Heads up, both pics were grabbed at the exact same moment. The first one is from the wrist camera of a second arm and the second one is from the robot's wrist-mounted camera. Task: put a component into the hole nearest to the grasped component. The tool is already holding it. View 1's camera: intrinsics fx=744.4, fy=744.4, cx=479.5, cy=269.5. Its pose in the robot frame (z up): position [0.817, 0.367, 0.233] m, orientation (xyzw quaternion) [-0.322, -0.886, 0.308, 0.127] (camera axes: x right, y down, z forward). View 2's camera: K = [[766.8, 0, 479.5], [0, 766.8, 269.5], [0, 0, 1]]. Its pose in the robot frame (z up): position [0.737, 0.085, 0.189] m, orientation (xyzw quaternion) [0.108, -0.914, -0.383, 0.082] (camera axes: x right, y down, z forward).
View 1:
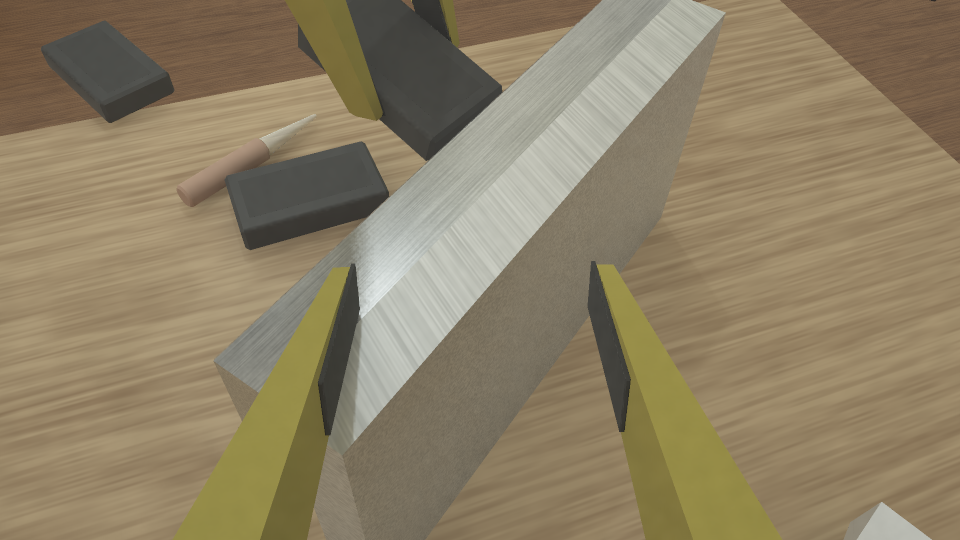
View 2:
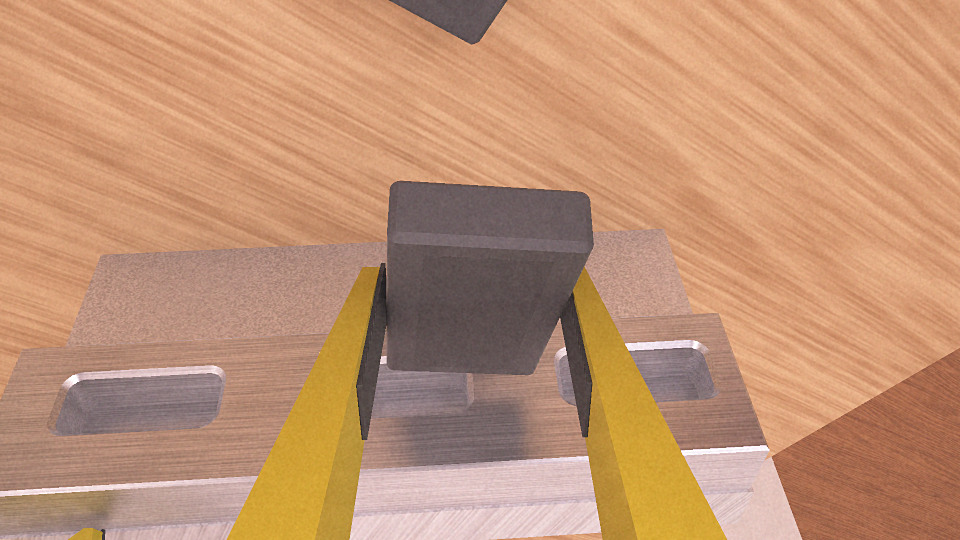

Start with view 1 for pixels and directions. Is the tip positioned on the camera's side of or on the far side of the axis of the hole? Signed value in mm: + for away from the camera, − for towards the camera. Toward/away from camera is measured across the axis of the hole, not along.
11.2

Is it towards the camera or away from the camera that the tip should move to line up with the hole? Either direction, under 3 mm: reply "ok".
towards

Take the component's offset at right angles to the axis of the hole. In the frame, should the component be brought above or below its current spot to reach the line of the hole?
Below

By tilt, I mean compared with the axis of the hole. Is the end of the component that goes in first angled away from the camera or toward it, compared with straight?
away

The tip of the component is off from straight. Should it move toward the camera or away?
toward

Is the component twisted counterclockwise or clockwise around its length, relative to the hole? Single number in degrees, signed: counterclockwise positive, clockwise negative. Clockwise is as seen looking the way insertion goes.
-3

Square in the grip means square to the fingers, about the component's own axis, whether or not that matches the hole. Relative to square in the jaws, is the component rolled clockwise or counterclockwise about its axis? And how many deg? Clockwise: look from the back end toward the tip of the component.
clockwise, 1°

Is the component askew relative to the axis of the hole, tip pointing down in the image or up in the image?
down

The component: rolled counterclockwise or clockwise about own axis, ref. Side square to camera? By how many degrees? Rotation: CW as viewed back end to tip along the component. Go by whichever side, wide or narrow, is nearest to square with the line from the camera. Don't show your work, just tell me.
counterclockwise, 36°
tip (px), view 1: (467, 125)
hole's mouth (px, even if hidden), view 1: (472, 178)
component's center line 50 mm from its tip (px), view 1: (358, 30)
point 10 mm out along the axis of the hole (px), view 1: (446, 164)
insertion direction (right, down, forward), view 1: [0.82, 0.45, -0.34]
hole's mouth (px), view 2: (391, 385)
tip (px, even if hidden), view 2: (461, 350)
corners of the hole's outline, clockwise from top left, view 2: (316, 364), (465, 356), (469, 408), (311, 417)
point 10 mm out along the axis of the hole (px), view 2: (387, 361)
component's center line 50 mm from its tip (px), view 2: (484, 246)
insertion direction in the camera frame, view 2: [0.00, 0.69, 0.72]
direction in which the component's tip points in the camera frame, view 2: [-0.11, 0.47, 0.87]
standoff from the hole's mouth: 14.5 mm
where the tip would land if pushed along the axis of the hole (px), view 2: (462, 385)
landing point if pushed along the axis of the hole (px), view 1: (504, 143)

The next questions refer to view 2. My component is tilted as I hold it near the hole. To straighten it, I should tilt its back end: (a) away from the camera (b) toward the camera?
a

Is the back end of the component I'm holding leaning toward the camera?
Yes.
